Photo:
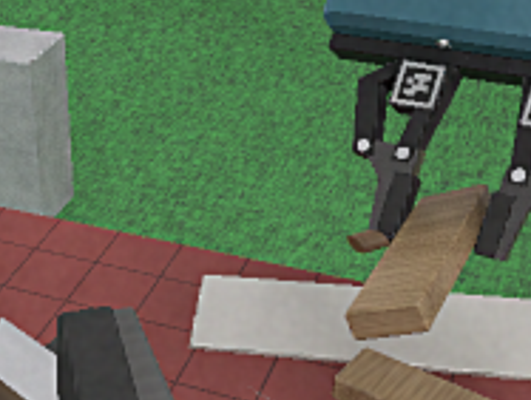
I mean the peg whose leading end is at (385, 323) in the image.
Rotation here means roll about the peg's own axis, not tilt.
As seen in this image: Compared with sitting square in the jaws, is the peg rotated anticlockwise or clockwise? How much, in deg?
28 degrees anticlockwise
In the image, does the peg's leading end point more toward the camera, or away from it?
Toward
